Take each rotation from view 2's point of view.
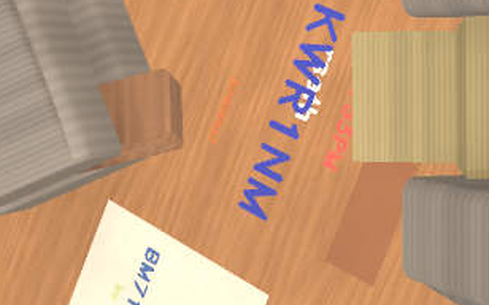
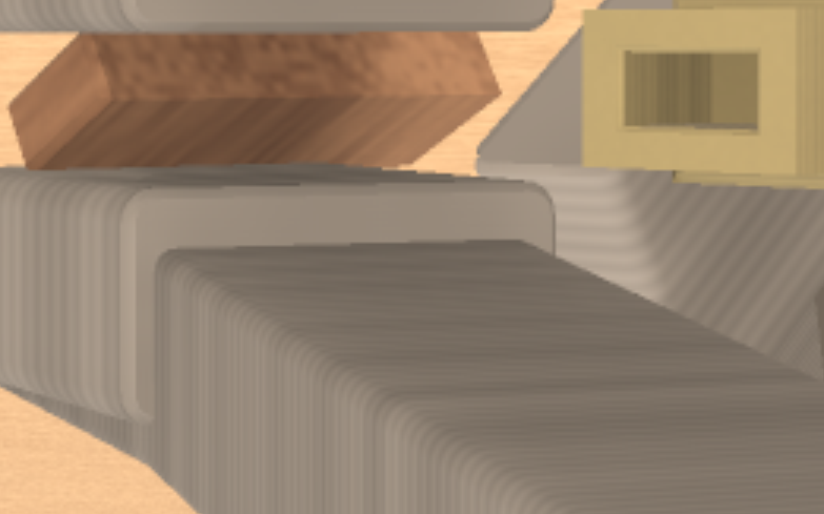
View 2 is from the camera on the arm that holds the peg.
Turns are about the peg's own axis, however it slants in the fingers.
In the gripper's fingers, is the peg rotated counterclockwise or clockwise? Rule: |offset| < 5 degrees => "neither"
counterclockwise
